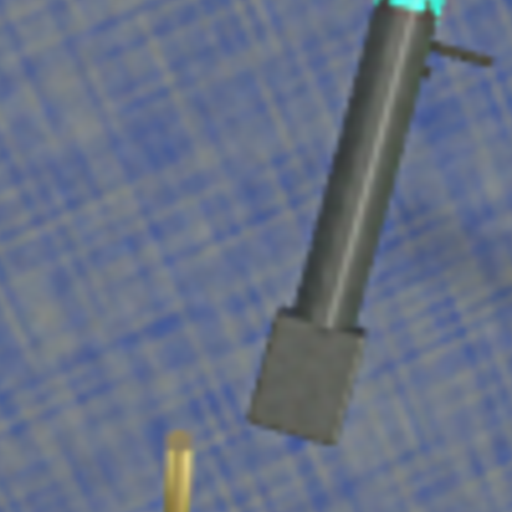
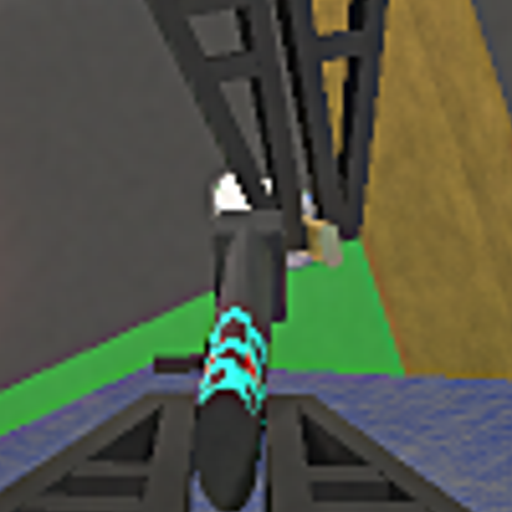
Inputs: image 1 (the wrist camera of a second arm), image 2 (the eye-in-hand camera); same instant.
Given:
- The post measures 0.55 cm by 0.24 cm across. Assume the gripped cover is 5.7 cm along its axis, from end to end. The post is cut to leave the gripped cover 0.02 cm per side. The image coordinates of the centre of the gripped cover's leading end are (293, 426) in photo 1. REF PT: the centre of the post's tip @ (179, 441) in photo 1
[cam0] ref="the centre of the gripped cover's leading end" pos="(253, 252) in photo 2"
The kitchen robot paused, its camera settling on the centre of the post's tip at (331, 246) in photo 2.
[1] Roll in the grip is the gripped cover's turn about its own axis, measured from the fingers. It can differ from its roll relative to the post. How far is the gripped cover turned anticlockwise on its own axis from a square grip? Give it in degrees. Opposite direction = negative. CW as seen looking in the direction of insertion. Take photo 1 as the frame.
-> +3
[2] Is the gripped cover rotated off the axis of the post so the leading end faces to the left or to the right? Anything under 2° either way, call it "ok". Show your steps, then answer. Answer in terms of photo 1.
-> Leading end at (293, 426)
30 mm back along its center line: (383, 99)
If it were straight, that would be at (309, 89)
The difference has a component of 78.1 px to the right
At about 11.56 px/mm, that's 78.1 / 11.56 = 6.8 mm
Its tail end leans asin(6.8 / 30) = 13° that way, so its leading end points to the left
So: Left
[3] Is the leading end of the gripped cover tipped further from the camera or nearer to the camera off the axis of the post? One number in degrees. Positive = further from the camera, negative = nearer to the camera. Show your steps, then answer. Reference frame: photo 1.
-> If it were straight, the gripped cover would be seen about 70° from end-on
It's seen about 81° from end-on
Its tail end leans 81 - 70 = 11° further from the camera, so its leading end points nearer to the camera
So: -11
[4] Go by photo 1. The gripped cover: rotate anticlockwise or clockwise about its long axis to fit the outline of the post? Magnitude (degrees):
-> 8° anticlockwise
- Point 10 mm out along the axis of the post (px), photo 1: (182, 335)
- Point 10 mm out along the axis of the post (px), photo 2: (348, 253)
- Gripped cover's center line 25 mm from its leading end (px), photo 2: (243, 324)
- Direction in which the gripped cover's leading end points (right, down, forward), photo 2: [0.10, -0.21, 0.97]
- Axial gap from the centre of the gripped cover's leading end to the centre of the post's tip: 2.3 mm
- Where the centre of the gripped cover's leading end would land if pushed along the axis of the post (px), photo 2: (250, 251)
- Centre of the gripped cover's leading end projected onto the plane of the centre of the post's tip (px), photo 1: (292, 450)
